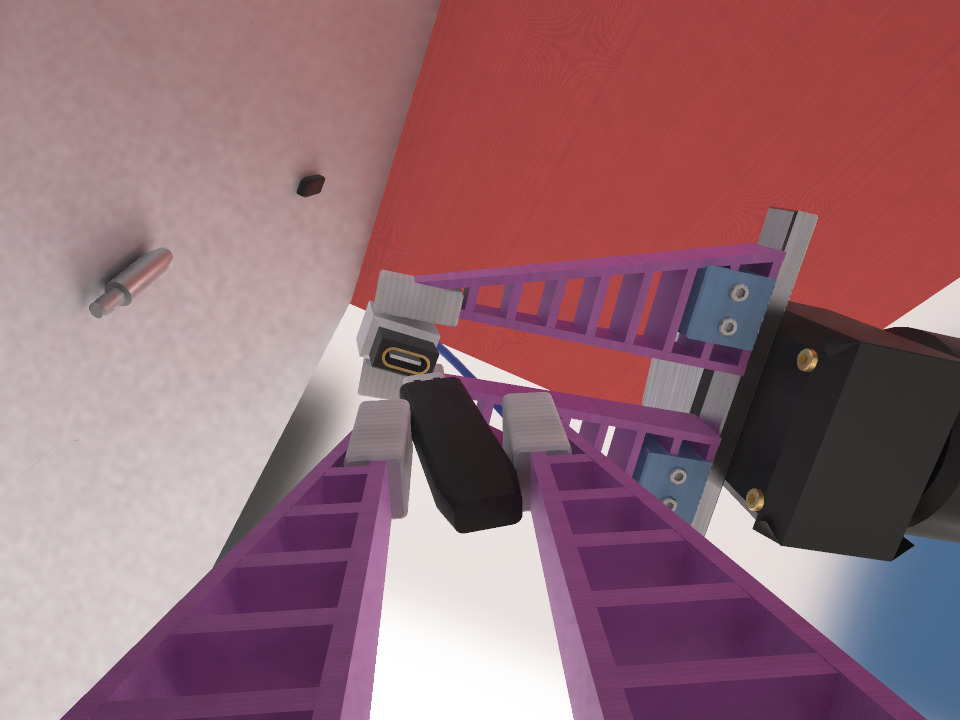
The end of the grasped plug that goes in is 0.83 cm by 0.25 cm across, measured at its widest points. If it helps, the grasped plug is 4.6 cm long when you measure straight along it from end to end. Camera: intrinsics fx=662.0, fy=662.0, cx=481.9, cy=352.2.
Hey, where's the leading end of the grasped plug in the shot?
[424, 379]
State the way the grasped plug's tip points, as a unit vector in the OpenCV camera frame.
[-0.26, -0.33, 0.91]
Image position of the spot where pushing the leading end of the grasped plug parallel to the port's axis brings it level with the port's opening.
[415, 358]
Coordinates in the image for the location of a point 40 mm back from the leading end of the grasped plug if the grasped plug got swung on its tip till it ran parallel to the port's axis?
[469, 488]
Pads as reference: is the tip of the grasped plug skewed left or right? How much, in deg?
Left, 12°
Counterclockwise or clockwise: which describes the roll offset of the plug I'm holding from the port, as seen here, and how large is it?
Counterclockwise, 23°.
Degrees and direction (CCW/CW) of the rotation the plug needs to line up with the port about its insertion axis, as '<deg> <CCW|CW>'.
23 CW
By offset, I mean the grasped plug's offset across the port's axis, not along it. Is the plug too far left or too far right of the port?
right
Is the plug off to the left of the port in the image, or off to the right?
It's off to the right.
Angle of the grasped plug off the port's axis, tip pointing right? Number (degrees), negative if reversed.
-1
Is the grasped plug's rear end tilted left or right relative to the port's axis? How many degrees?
Right, 1°
